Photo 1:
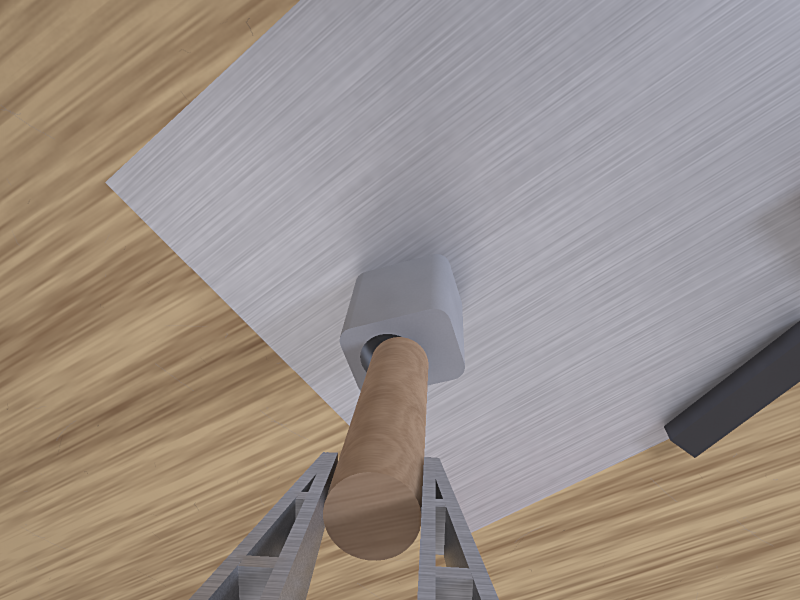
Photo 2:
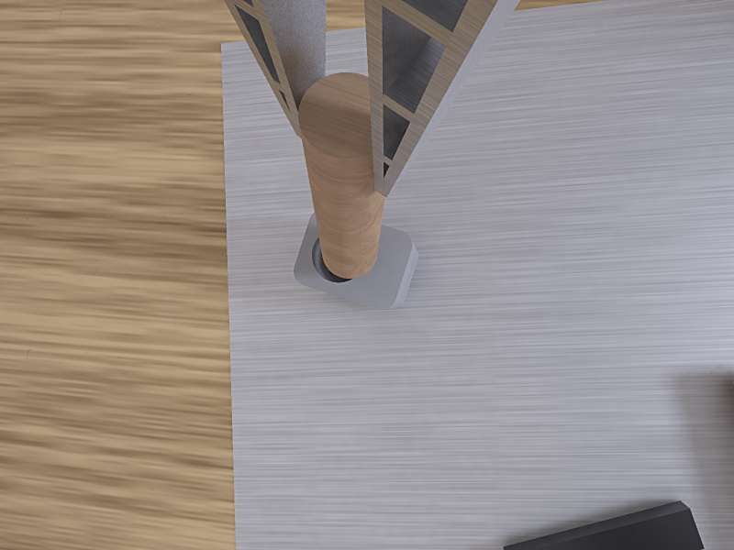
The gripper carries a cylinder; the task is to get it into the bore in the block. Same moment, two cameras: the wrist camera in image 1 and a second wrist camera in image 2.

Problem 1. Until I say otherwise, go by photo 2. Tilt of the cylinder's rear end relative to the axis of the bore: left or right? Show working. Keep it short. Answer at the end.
Tip at (349, 252)
50 mm back along its center line: (348, 211)
If it were straight, that would be at (327, 239)
The difference has a component of 20.5 px right
At about 2.62 px/mm, that's 20.5 / 2.62 = 7.8 mm
Its rear end leans asin(7.8 / 50) = 9° that way, so its tip points left
So: right
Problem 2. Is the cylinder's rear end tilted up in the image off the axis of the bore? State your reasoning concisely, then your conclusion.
Tip at (349, 252)
50 mm back along its center line: (348, 211)
If it were straight, that would be at (327, 239)
The difference has a component of 27.9 px up in the image
At about 2.64 px/mm, that's 27.9 / 2.64 = 10.6 mm
Its rear end leans asin(10.6 / 50) = 12° that way, so its tip points down in the image
So: yes
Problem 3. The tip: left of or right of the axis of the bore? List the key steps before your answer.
Tip at (349, 252), bore at (338, 255)
Gap along the axis ≈ 11.1 mm
Pushed straight in, it lands at (353, 254)
Its miss has a component of 14.7 px right
Scale that way ≈ 2.05 px/mm
Offset = 14.7 / 2.05 = 7.2 mm
So: right
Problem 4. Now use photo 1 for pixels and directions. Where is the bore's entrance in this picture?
(389, 358)
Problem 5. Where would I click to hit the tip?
(399, 364)
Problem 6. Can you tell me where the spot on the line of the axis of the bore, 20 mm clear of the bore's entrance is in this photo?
(385, 384)
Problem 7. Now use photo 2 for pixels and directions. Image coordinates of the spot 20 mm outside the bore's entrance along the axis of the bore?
(330, 251)
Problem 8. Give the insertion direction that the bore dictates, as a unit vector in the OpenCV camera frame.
[0.14, 0.05, 0.99]
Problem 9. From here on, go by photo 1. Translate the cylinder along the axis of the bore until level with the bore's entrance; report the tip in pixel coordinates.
(401, 350)
